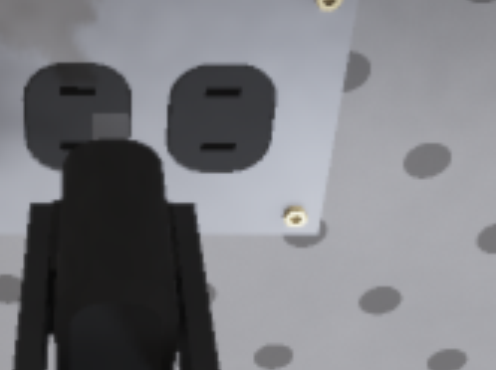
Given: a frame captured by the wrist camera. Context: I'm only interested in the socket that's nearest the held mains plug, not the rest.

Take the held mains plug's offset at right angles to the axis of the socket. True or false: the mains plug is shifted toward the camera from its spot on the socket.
True
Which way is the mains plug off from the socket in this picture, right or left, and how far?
Right, 6 mm
